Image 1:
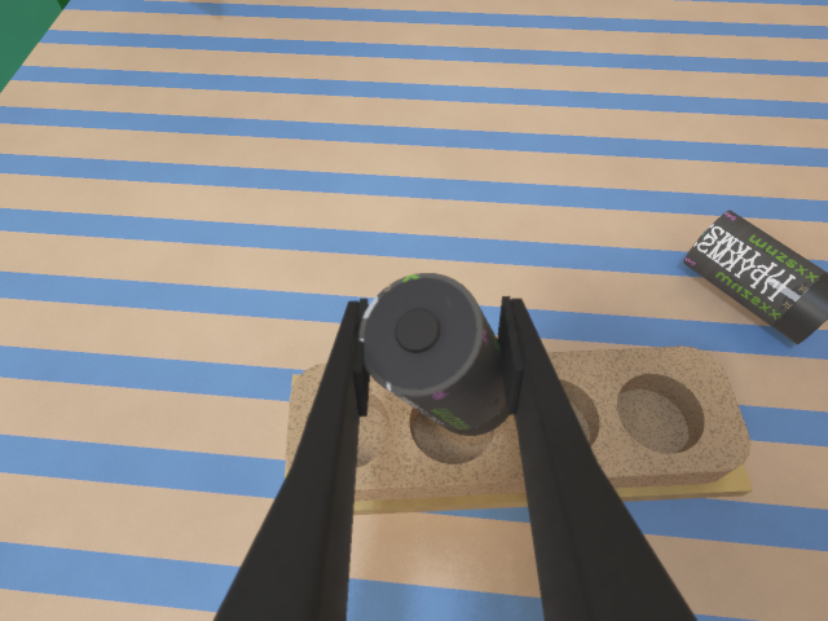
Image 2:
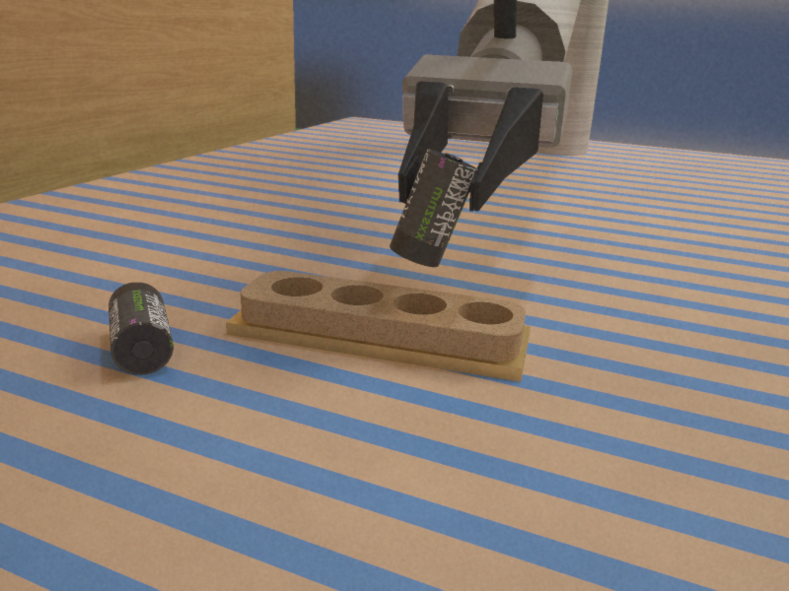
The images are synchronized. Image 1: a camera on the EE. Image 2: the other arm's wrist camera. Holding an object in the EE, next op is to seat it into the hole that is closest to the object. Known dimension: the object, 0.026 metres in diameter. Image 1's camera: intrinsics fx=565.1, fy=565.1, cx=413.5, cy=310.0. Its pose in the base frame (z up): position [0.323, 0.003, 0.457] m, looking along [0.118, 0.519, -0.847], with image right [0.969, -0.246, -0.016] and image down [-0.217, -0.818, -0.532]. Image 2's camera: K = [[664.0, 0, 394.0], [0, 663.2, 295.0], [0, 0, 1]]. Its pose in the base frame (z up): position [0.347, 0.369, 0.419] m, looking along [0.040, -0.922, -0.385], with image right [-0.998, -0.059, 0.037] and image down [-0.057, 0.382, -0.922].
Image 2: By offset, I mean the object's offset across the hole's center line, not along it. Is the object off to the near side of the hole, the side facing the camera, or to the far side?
far
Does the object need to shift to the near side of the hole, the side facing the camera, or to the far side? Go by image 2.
near
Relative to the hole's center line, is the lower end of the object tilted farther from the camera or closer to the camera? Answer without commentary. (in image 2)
Closer
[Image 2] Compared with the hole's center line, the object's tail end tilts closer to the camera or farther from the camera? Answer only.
Farther
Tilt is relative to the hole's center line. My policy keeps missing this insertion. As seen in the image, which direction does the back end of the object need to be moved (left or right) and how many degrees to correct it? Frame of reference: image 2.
Left, 19 degrees
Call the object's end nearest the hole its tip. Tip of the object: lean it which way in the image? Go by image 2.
Right
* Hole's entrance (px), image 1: [452, 422]
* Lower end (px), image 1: [470, 388]
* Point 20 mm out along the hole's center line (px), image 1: [454, 396]
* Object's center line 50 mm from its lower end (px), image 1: [418, 331]
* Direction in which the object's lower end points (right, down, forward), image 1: [0.30, 0.35, 0.89]
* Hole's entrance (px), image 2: [419, 303]
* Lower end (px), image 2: [413, 256]
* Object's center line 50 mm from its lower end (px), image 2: [453, 158]
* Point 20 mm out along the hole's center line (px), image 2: [422, 266]
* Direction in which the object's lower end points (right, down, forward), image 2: [-0.36, 0.89, 0.28]
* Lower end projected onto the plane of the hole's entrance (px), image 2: [411, 302]
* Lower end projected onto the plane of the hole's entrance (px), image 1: [465, 421]
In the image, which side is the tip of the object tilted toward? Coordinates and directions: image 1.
Right
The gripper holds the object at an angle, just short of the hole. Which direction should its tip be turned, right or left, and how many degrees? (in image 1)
Left, 14 degrees
